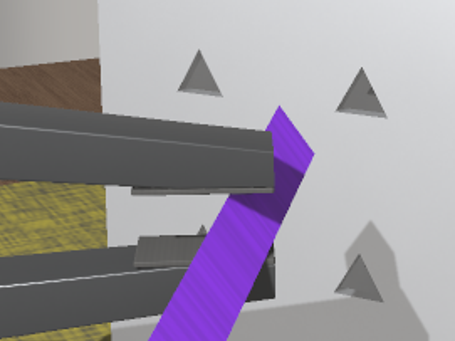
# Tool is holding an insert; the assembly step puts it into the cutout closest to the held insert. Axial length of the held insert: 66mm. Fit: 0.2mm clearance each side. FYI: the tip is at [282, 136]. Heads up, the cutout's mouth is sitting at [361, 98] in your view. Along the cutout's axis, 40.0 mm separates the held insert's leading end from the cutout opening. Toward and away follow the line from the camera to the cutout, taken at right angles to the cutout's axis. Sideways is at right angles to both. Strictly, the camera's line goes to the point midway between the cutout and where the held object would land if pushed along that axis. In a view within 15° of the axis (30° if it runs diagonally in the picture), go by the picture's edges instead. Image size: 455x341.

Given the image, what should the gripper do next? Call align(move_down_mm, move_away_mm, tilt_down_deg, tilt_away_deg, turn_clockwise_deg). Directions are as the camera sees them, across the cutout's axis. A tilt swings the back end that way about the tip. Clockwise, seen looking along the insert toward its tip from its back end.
align(0.9, 3.0, -18, 2, 0)
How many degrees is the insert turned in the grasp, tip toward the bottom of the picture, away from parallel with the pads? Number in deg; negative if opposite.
-15
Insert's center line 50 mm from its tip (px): [192, 307]
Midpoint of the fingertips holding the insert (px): [273, 213]
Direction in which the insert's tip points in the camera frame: [0.27, -0.47, 0.84]
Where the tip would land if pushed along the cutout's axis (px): [370, 88]
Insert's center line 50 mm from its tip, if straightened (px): [126, 222]
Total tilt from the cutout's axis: 18 degrees
